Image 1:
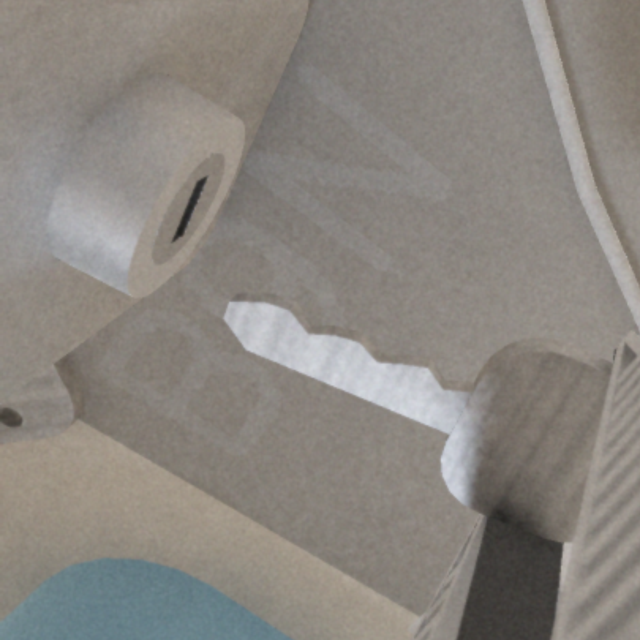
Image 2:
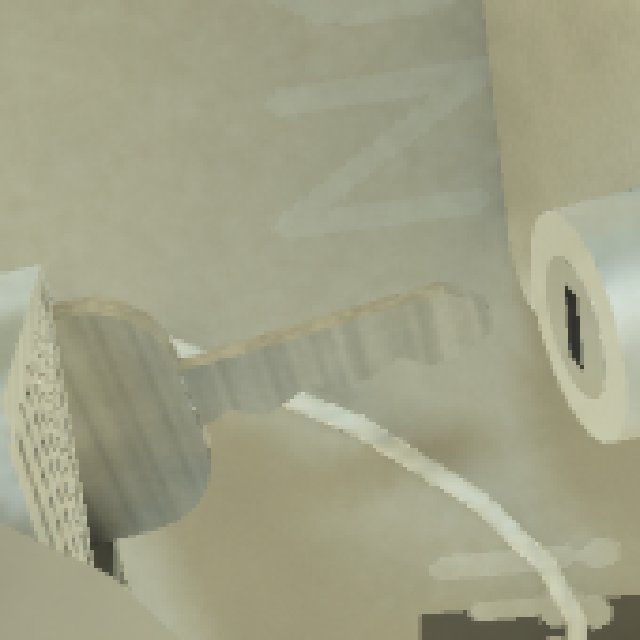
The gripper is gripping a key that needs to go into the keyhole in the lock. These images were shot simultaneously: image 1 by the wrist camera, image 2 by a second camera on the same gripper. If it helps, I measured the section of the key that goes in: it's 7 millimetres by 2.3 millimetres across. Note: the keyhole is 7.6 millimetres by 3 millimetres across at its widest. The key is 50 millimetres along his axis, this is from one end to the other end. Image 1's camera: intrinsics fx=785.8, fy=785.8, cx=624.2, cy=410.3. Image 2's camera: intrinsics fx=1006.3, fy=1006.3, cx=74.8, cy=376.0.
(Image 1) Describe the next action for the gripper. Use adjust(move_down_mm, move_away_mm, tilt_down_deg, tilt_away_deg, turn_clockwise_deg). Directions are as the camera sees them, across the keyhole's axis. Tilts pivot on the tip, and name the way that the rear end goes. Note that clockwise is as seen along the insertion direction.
adjust(-6.6, 0.3, 5, 0, 0)
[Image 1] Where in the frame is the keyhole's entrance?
[189, 209]
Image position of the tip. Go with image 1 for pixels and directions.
[230, 305]
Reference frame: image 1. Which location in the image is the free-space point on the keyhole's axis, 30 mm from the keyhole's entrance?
[454, 357]
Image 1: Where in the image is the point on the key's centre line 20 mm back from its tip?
[414, 384]
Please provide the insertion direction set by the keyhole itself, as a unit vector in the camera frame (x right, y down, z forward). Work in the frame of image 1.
[-0.83, -0.48, -0.30]
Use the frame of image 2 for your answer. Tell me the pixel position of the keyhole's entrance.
[574, 327]
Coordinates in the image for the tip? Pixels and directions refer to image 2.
[488, 311]
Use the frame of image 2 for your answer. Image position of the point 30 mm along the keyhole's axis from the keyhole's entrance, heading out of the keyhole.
[236, 408]
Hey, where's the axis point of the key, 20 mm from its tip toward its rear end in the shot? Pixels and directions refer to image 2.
[255, 379]
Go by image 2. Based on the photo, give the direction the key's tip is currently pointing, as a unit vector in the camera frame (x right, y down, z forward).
[0.93, -0.28, -0.25]
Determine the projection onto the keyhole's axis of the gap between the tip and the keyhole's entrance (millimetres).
7.8 mm
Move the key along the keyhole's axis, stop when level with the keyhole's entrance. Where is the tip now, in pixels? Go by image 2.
[586, 287]
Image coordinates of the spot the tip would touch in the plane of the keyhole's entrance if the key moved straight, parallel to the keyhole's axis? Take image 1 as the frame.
[154, 265]
